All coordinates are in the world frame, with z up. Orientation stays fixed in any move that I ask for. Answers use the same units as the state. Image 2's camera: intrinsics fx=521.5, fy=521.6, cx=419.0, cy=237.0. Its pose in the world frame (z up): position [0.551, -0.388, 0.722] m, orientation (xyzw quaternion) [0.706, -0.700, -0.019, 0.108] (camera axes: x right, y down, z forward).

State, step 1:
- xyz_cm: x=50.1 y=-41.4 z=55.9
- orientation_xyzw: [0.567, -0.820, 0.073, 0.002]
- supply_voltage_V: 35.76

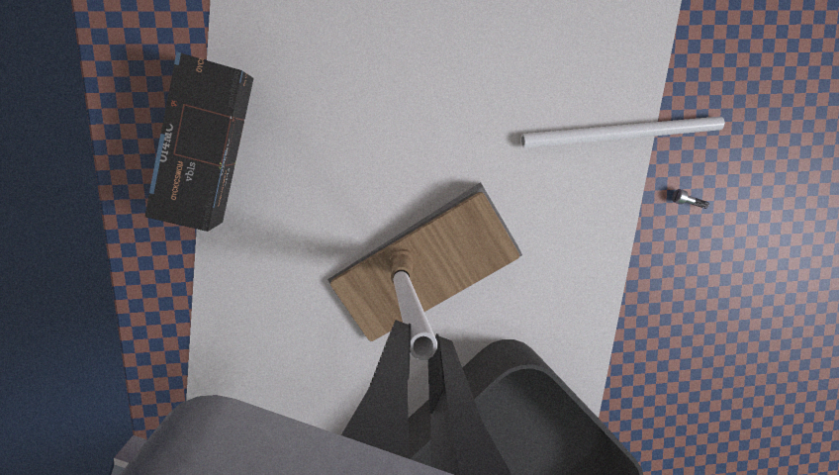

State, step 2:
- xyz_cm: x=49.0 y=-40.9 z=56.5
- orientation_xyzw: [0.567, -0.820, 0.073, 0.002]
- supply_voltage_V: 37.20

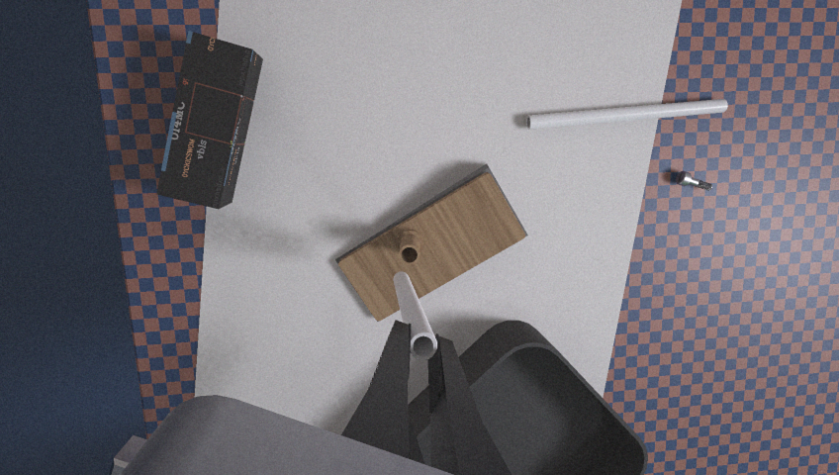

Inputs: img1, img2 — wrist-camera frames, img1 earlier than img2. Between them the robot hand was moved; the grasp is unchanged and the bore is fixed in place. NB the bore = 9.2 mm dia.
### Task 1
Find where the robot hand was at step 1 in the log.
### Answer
x=50.1 y=-41.4 z=55.9
